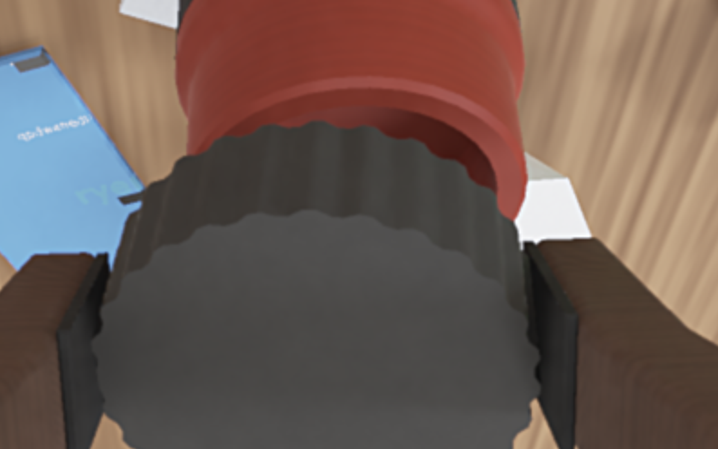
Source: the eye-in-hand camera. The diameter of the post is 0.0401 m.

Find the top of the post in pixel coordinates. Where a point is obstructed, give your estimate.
(356, 202)
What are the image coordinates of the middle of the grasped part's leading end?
(322, 291)
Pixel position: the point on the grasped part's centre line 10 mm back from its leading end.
(317, 357)
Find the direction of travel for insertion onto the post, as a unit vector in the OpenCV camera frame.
[-0.04, -0.79, 0.61]
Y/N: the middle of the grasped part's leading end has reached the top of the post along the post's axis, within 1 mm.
No
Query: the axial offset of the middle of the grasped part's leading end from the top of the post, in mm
14.4 mm
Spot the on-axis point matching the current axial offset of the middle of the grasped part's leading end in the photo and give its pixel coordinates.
(362, 304)
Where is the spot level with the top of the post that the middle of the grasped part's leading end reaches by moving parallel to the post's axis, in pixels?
(319, 188)
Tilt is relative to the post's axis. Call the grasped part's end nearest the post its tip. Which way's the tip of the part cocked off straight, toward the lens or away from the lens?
Away
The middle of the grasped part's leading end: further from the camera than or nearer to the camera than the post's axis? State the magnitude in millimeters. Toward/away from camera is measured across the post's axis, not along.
Nearer, 2.9 mm
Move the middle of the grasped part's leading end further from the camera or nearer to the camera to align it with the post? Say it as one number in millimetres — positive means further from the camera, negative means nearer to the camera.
2.9
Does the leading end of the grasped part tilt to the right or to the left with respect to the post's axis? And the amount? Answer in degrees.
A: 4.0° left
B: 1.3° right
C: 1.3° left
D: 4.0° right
D
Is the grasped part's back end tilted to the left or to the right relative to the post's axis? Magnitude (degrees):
Left, 4.0°
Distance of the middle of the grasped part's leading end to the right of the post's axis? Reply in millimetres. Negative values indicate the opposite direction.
-4.3
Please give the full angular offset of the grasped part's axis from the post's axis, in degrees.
13.6°
